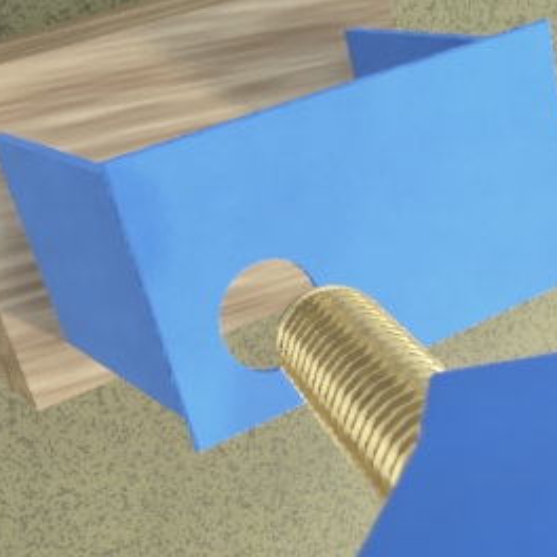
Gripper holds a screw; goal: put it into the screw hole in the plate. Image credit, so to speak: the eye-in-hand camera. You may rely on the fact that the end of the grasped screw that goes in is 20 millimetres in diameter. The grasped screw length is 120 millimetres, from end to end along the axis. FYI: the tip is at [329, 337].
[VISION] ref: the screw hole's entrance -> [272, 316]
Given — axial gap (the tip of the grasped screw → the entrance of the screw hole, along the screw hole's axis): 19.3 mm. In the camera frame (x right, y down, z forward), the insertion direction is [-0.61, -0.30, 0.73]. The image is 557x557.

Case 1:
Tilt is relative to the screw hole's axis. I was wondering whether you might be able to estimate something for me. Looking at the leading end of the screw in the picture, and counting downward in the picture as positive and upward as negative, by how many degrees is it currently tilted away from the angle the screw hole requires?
-10°
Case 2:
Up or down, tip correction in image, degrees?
Down 10°
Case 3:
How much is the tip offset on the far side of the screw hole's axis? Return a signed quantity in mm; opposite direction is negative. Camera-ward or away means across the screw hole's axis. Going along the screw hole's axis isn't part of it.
+0.7
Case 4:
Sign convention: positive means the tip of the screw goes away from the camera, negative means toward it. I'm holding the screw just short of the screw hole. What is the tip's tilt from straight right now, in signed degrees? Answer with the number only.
10
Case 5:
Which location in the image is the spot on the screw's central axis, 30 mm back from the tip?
[386, 401]
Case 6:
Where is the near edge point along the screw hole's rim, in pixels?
[223, 295]
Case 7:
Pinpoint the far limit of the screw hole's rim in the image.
[317, 336]
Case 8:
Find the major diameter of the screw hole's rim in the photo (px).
115 px
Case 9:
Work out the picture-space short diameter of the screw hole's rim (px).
101 px
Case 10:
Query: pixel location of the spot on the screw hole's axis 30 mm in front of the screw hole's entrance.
[357, 354]
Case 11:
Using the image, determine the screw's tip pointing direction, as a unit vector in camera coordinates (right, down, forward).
[-0.40, -0.41, 0.82]
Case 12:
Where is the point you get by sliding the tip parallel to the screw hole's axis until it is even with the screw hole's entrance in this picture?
[276, 314]
